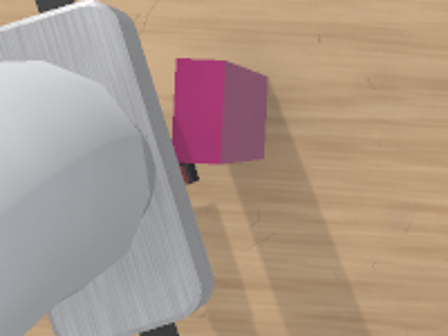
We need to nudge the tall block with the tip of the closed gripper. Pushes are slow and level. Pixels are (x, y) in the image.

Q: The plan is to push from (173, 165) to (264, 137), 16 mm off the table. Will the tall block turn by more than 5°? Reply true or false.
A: true
